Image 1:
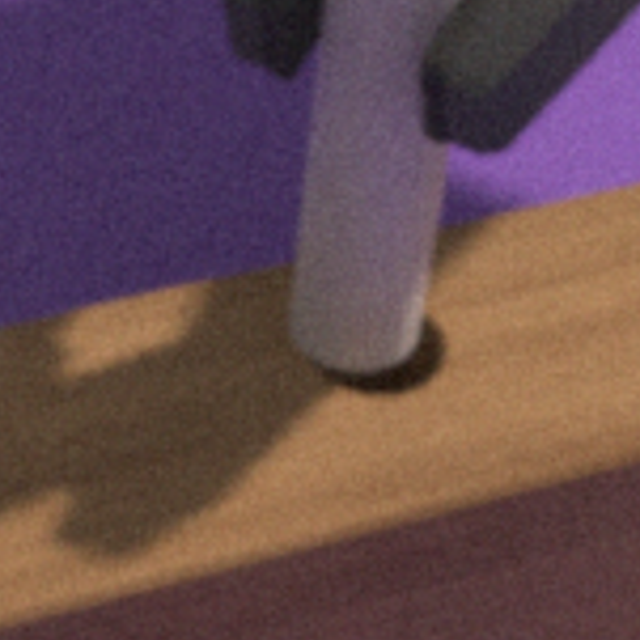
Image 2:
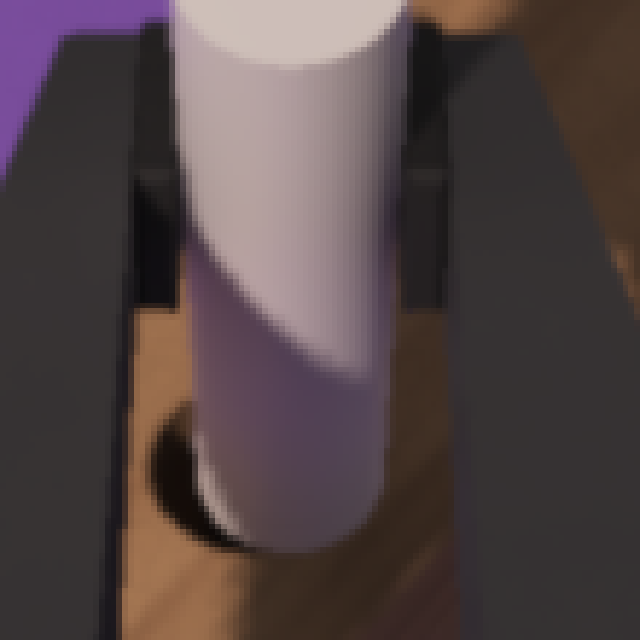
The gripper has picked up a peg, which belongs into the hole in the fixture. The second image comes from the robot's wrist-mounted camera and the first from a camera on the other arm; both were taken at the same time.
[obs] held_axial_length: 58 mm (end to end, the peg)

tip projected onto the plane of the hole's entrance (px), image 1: [353, 328]
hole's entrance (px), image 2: [246, 462]
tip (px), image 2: [290, 468]
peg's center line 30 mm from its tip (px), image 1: [390, 68]
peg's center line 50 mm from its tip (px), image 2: [290, 52]
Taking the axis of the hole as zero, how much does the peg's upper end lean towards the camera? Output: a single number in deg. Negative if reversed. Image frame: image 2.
2
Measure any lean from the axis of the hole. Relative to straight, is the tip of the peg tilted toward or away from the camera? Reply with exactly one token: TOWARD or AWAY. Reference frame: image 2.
AWAY
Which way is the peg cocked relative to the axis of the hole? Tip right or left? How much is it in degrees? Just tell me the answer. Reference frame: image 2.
0°
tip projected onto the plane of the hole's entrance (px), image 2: [290, 471]
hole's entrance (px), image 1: [376, 344]
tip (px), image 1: [353, 325]
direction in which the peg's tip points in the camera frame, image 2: [0.00, 0.60, 0.80]
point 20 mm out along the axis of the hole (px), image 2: [243, 308]
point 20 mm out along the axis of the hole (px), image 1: [398, 185]
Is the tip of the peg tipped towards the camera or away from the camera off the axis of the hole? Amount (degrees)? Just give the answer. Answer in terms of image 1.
towards, 2°
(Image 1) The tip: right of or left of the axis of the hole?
left
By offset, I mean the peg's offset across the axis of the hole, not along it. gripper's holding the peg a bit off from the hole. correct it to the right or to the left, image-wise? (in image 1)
to the right
